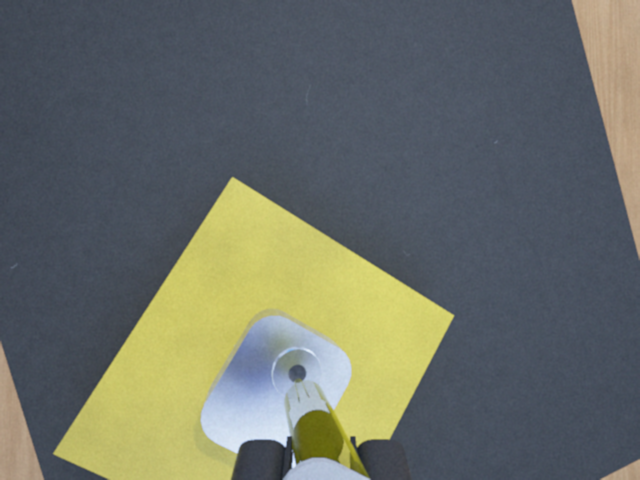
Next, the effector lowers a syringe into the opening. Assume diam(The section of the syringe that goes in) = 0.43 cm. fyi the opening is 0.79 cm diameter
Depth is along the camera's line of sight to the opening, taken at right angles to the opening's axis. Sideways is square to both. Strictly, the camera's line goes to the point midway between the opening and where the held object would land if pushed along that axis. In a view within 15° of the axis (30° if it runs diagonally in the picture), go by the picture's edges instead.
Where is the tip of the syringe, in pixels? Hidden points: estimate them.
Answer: [298, 382]

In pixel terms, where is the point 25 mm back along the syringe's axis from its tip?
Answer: [306, 407]

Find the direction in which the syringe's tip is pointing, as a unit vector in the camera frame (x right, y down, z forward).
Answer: [-0.18, 0.04, 0.98]

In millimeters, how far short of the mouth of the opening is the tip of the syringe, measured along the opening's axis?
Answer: 3.5 mm

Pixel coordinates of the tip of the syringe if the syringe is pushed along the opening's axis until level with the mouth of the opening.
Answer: [297, 379]

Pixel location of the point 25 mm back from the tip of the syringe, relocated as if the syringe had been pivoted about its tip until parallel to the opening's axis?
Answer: [307, 408]

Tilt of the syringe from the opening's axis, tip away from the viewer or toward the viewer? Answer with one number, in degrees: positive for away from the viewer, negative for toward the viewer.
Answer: +1

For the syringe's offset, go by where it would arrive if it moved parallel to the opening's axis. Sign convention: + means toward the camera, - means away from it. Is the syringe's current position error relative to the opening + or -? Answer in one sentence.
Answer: The error is -.

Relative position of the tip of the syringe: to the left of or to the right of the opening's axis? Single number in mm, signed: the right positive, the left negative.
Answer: -1.0
